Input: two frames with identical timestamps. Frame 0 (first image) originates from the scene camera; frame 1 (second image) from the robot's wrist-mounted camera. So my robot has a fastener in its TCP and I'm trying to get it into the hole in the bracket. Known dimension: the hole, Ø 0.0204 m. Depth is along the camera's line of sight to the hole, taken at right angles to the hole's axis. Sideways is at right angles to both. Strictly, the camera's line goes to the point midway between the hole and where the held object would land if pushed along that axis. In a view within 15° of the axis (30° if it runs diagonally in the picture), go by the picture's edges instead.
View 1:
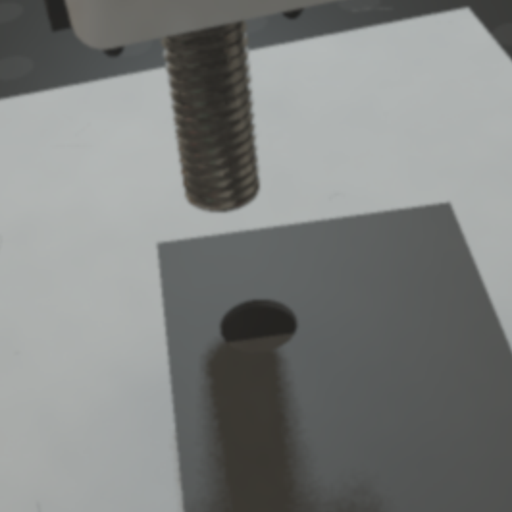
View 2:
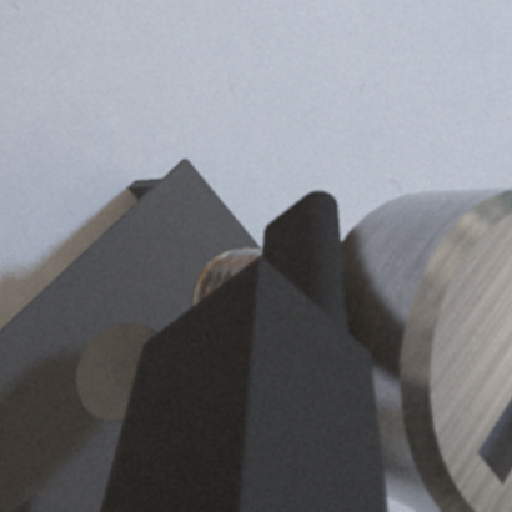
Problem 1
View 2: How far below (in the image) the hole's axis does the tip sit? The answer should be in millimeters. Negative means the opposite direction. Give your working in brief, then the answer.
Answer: Tip at [238, 300], hole at [125, 372]
Gap along the axis ≈ 28.8 mm
Pushed straight in, it lands at [180, 286]
Its miss has a component of 100.8 px up in the image
Scale that way ≈ 4.89 px/mm
Offset = 100.8 / 4.89 = 20.6 mm
=> -20.6
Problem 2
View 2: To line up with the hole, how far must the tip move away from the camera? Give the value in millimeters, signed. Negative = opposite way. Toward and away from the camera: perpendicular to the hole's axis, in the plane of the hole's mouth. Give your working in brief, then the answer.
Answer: View 2: tip at [238, 300], hole at [125, 372]
View 1: tip at [222, 191], hole at [258, 325]
Let g be the gap along the axis, d the offset away from view 2's camera, and s the offset downward in view 2
s ≈ -20.6 mm
In view 2 it looks 10.6 mm out along the axis: 0.36 g + 0.92 d + 0.15 s = 10.6
In view 1 it looks 34.8 mm out along the axis: 0.73 g + 0.3 d - 0.61 s = 34.8
Solving: g = 29.0 mm, d = 3.5 mm
=> -3.5
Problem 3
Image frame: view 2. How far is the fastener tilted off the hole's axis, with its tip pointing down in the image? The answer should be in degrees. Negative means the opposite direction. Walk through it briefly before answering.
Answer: Tip at [238, 300]
50 mm back along its center line: [410, 336]
If it were straight, that would be at [404, 343]
The difference has a component of 8.4 px up in the image
At about 7.74 px/mm, that's 8.4 / 7.74 = 1.1 mm
Its tail end leans asin(1.1 / 50) = 1° that way, so its tip points down in the image
=> 1
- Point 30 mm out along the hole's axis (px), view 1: [249, 234]
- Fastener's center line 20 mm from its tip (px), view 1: [214, 122]
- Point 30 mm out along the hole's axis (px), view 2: [178, 405]
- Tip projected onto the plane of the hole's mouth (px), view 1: [232, 277]
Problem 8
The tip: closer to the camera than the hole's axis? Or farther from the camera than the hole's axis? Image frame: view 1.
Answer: Farther
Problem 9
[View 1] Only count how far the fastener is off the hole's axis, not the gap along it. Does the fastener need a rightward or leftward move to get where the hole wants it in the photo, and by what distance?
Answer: Rightward, 5.5 mm
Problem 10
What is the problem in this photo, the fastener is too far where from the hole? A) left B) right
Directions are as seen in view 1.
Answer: A
